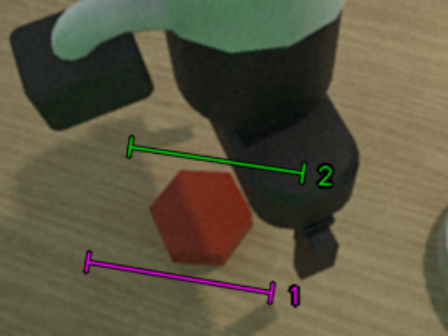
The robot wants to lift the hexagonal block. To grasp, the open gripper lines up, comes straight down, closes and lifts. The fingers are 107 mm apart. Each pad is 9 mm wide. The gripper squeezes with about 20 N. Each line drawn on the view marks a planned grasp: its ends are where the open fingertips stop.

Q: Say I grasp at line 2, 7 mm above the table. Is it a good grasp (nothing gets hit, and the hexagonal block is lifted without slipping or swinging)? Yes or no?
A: No
